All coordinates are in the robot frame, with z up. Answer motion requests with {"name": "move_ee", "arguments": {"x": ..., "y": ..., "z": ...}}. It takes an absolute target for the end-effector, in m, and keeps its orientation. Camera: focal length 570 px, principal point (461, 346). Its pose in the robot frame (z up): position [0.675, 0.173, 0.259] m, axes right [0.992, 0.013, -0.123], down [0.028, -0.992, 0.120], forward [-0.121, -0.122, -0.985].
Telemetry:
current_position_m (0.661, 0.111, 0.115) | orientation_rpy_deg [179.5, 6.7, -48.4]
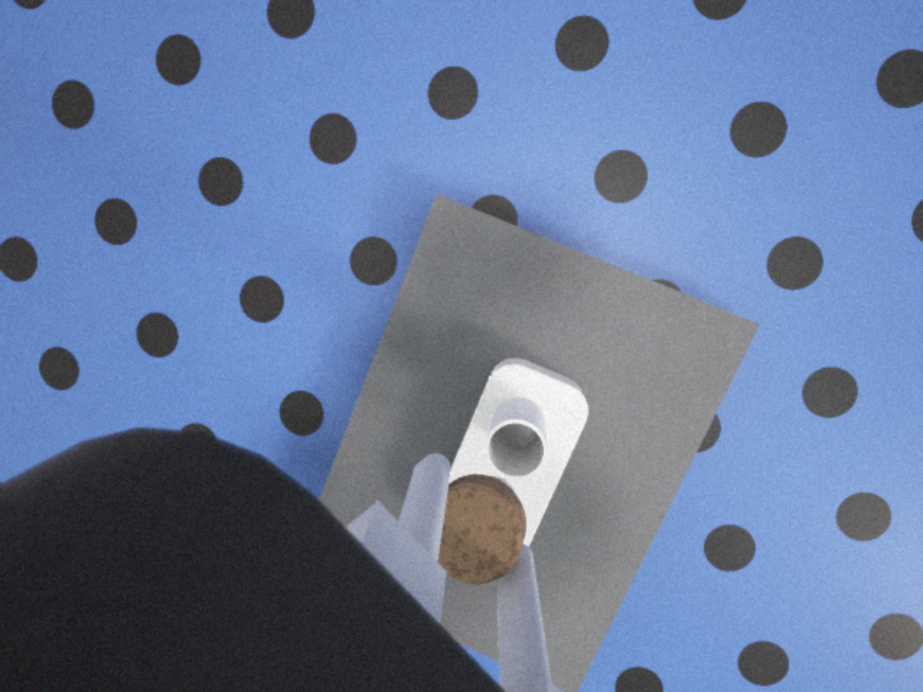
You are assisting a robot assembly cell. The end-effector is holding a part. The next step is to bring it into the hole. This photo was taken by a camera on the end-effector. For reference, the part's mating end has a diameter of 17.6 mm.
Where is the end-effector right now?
(0.661, 0.111, 0.115)

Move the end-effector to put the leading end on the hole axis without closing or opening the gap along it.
{"name": "move_ee", "arguments": {"x": 0.667, "y": 0.119, "z": 0.115}}

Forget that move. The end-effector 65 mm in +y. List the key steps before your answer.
Now at (0.661, 0.111, 0.115)
Move by (0.000, 0.065, 0.000)
x: 0.661 + 0.000 = 0.661
y: 0.111 + 0.065 = 0.176
z: 0.115 + 0.000 = 0.115
Final answer: {"name": "move_ee", "arguments": {"x": 0.661, "y": 0.176, "z": 0.115}}

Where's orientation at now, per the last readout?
[179.5, 6.7, -48.4]
